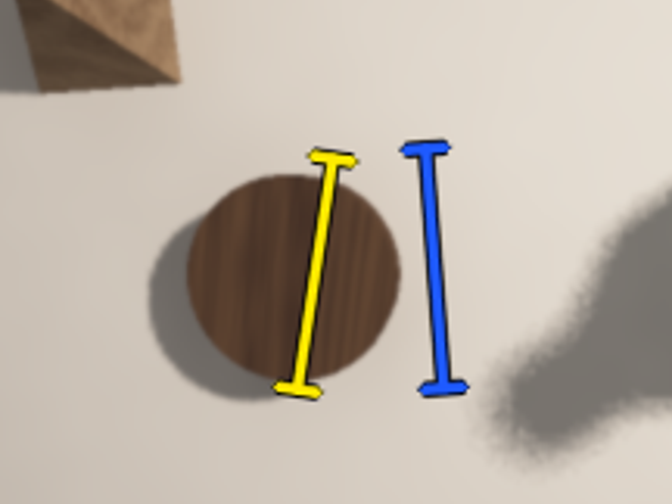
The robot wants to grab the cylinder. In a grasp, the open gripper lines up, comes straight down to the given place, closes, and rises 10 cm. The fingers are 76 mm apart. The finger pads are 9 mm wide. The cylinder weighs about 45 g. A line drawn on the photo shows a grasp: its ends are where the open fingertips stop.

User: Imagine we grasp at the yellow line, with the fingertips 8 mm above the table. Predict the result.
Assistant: It's held firmly, and lifts cleanly.
